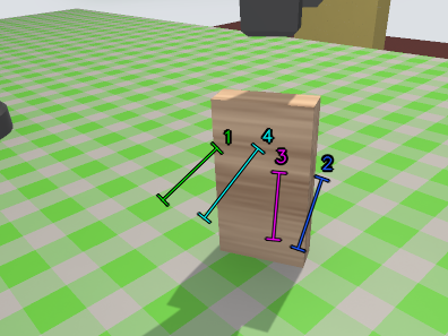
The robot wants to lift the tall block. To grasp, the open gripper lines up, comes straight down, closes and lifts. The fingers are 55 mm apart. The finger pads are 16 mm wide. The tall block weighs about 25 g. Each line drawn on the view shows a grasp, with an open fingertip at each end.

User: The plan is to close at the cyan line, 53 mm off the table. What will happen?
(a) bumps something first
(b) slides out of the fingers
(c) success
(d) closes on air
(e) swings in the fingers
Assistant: a
